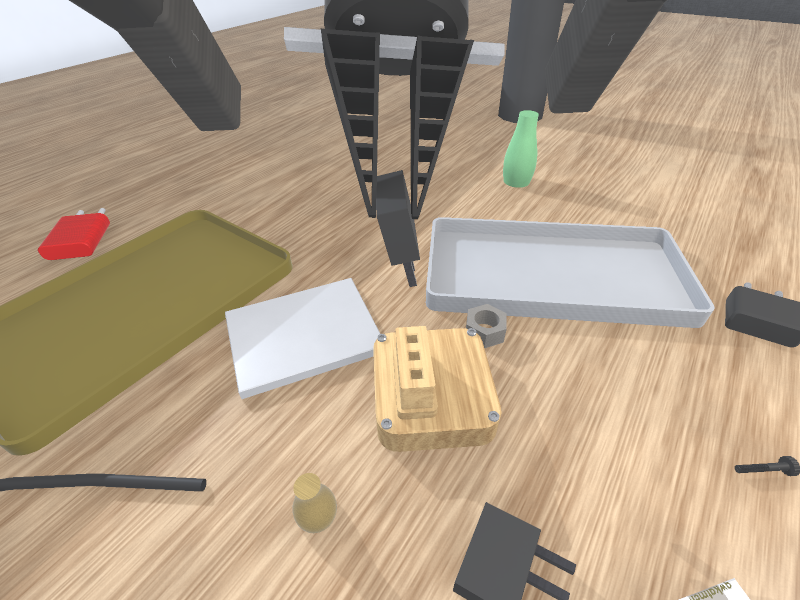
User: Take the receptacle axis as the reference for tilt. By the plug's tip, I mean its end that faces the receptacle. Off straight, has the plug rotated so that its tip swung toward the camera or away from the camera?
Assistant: Toward the camera
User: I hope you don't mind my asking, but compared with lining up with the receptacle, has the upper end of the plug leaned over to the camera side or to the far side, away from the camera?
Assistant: Far side
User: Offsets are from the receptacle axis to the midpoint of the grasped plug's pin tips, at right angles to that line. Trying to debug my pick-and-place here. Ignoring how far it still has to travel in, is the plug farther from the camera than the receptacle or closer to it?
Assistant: Farther
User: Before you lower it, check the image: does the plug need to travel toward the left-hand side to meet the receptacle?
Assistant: No
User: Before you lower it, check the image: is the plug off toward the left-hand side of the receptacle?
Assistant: Yes
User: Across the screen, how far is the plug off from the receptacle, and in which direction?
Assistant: 2 mm to the left
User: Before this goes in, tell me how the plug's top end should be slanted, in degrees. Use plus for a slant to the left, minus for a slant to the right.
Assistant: -12°
